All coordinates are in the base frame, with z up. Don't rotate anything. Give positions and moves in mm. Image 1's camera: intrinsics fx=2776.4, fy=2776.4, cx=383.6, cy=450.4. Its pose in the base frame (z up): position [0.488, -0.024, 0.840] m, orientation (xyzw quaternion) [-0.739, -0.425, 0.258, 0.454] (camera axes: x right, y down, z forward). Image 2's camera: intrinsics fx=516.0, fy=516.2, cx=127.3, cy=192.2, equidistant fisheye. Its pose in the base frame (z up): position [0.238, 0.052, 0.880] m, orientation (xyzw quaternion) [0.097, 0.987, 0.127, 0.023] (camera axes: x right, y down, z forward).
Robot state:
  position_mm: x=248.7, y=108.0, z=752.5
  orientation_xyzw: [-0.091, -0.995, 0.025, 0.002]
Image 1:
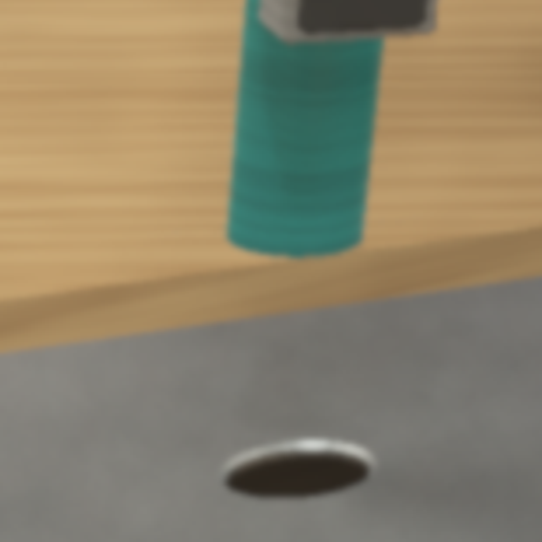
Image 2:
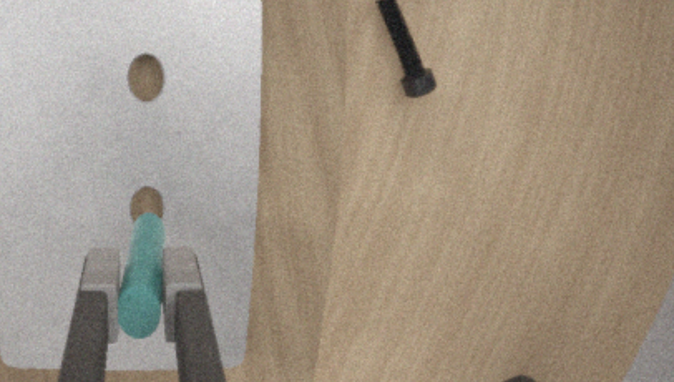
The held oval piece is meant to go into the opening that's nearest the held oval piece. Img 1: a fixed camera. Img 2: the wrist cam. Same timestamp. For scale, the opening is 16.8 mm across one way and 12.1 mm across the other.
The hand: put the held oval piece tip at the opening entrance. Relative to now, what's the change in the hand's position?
x=0.1, y=0.0, z=-28.0
